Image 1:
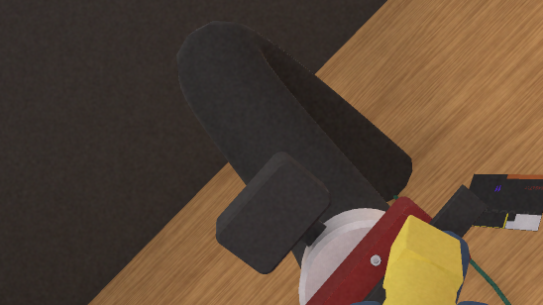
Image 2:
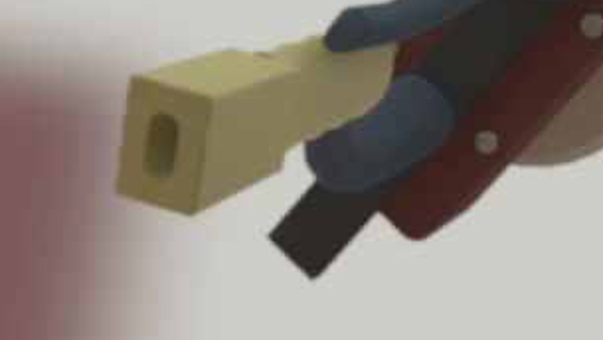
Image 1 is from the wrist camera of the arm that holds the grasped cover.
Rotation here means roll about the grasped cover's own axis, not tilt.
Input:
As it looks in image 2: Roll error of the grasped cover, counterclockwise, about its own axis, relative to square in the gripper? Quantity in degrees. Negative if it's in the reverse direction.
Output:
29
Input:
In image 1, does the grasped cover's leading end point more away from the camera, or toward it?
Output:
Away
